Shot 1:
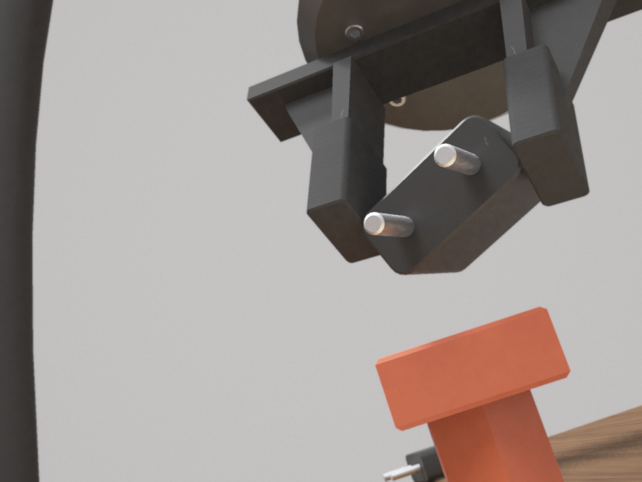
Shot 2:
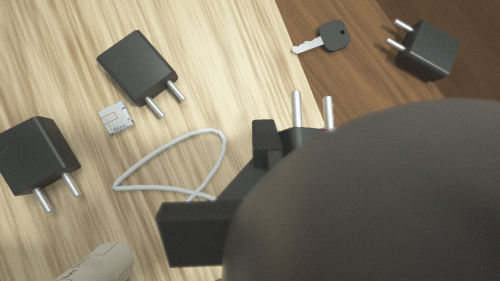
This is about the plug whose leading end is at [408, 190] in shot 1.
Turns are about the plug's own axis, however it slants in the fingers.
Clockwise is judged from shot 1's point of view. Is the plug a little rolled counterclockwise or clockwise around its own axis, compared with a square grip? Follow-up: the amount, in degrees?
counterclockwise, 26.2 degrees
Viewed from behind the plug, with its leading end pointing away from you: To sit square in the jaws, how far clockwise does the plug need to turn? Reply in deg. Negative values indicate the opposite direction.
-26.2
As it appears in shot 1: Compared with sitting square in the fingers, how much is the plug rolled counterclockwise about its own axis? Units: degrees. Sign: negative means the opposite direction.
26.2
